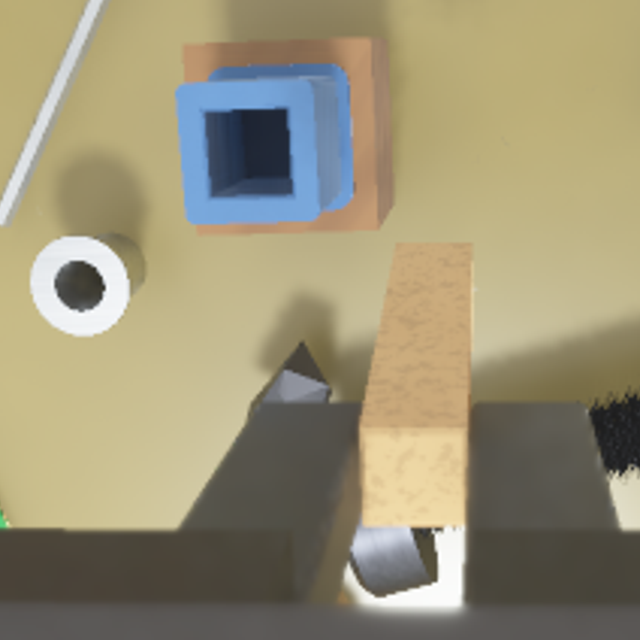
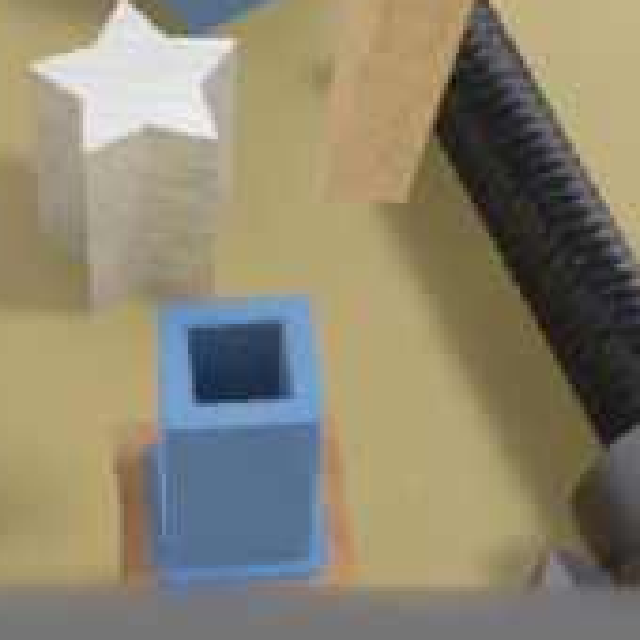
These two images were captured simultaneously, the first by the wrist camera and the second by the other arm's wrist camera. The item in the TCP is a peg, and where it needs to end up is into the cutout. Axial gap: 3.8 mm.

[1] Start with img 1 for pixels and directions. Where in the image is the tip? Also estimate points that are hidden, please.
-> [434, 278]
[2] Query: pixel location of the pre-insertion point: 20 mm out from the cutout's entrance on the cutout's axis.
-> [224, 163]
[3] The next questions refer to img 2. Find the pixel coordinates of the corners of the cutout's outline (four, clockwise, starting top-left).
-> [186, 324], [281, 318], [291, 397], [194, 403]
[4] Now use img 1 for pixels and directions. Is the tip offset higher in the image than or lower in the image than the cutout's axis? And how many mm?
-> lower, 17.8 mm
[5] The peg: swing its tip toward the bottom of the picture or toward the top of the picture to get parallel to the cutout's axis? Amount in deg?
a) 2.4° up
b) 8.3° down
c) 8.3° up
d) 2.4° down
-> b
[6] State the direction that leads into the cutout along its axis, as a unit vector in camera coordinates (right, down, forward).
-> [0.05, -0.30, 0.95]
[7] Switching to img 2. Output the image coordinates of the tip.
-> [359, 171]
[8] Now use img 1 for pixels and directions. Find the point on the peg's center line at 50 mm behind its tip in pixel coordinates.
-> [421, 404]
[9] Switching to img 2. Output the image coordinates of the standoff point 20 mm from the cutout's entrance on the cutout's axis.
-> [241, 265]
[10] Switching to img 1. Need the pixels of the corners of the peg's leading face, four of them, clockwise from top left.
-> [399, 245], [468, 244], [468, 310], [401, 311]
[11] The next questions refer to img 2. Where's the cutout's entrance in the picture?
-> [238, 360]
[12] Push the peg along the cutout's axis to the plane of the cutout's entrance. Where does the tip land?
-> [357, 189]
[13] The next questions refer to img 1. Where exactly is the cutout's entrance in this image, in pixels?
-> [248, 153]
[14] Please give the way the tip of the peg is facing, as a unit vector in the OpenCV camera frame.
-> [0.04, -0.44, 0.90]
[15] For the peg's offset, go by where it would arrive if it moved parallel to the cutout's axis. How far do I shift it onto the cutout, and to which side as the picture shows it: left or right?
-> 28.0 mm to the left
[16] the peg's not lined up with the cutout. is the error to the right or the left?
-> to the right
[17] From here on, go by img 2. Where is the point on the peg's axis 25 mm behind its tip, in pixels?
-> [399, 42]
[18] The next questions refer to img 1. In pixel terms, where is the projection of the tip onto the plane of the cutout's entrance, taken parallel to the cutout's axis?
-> [435, 274]
